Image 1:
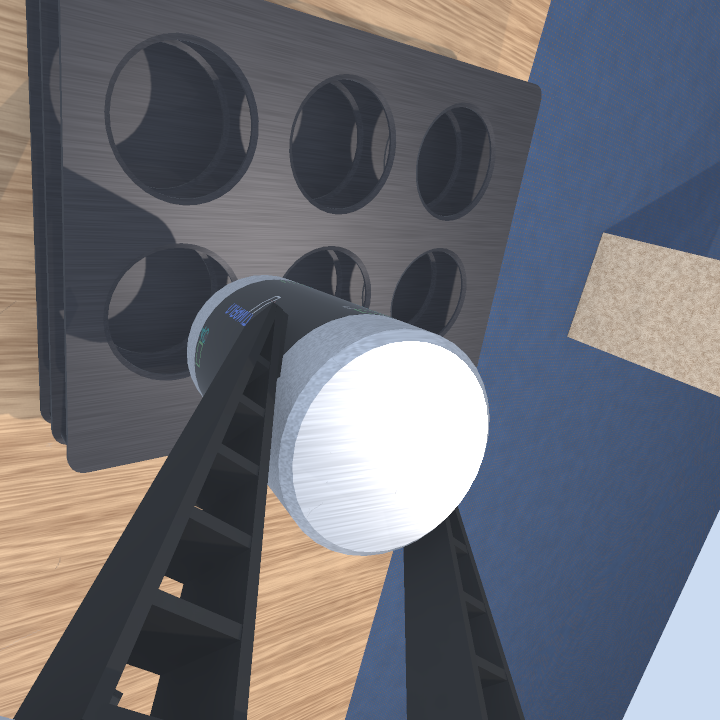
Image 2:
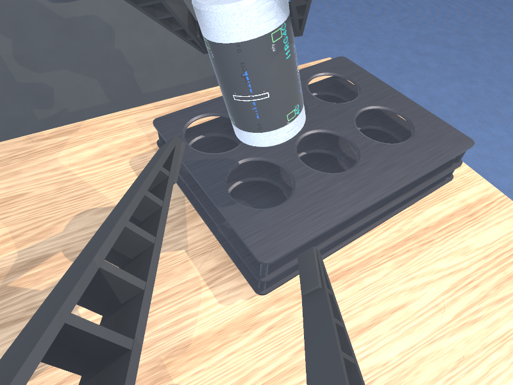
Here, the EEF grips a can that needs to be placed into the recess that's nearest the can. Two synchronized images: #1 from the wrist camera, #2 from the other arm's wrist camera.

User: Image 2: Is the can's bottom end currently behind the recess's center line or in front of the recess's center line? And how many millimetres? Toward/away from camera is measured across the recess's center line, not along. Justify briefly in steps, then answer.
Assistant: Image 2: leading end at [270, 124], recess at [259, 181]
Image 1: leading end at [261, 348], recess at [178, 314]
Let g be the gap along the axis, d the offset away from image 2's camera, and s the offset to the right in image 2
s ≈ 3.9 mm
In image 2 it looks 39.5 mm out along the axis: 0.69 g + 0.73 d - 0.01 s = 39.5
In image 1 it looks -8.0 mm across the axis (down is positive): -1.0 d - 0.02 s = -8.0
Solving: g = 48.9 mm, d = 7.9 mm
Answer: 7.9 mm behind

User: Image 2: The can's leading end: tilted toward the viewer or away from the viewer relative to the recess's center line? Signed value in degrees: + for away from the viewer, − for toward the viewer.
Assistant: 1

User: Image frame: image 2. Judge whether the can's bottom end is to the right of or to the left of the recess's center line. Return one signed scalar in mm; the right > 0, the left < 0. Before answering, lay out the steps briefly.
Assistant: Leading end at [270, 124], recess at [259, 181]
Gap along the axis ≈ 49.1 mm
Pushed straight in, it lands at [265, 174]
Its miss has a component of 5.0 px to the right
Scale that way ≈ 1.3 px/mm
Offset = 5.0 / 1.3 = 3.8 mm
Answer: 3.8

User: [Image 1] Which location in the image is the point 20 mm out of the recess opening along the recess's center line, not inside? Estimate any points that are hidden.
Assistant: [200, 331]

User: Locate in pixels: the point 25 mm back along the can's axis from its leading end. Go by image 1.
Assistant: [286, 367]

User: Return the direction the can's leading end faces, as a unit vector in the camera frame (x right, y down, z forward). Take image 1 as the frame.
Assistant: [-0.45, -0.24, 0.86]

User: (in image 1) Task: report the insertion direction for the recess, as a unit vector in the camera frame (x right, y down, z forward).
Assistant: [-0.61, -0.36, 0.70]

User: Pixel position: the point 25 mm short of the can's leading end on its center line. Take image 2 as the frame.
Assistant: [262, 93]

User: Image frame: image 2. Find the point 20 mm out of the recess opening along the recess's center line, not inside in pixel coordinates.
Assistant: [261, 162]

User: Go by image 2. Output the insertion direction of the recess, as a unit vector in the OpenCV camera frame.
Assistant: [-0.05, 0.67, 0.75]

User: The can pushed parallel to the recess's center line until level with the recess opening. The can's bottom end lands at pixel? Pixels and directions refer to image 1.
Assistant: [198, 303]
